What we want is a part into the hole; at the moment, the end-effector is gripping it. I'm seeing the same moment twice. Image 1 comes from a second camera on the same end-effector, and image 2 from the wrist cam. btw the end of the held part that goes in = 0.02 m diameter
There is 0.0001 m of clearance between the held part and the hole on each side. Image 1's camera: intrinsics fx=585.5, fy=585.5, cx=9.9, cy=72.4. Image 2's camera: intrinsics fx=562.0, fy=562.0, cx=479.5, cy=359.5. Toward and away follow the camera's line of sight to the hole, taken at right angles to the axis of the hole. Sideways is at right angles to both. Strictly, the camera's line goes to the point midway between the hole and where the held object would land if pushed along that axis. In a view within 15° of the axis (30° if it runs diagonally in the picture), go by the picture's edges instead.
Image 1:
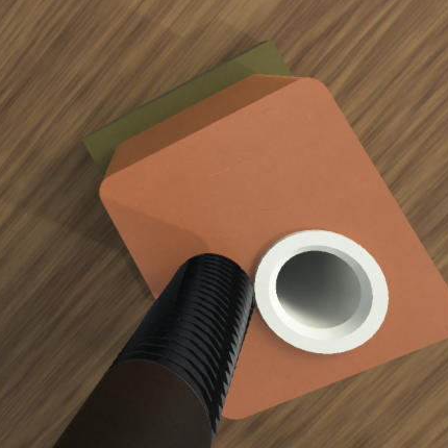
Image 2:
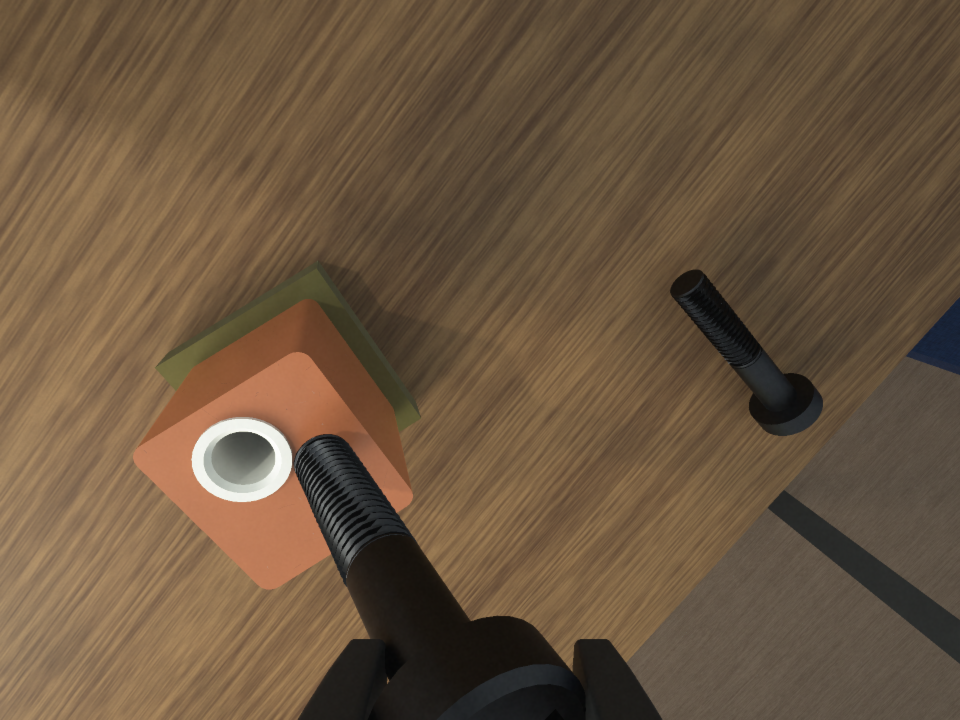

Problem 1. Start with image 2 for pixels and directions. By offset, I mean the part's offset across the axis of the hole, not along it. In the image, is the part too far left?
No
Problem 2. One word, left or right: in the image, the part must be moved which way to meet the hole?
left
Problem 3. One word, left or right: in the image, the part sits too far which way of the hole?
right
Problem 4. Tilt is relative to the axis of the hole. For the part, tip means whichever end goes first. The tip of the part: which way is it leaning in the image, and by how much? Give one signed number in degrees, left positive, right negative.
14°
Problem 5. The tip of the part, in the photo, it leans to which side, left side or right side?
left
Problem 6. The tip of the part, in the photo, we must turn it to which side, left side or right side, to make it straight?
right
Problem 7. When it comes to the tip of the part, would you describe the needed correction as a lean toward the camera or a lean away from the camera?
Toward
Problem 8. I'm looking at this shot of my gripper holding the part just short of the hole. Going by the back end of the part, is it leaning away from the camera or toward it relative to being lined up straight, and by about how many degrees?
Toward the camera, 5°
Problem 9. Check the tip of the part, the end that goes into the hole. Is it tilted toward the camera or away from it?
Away from it
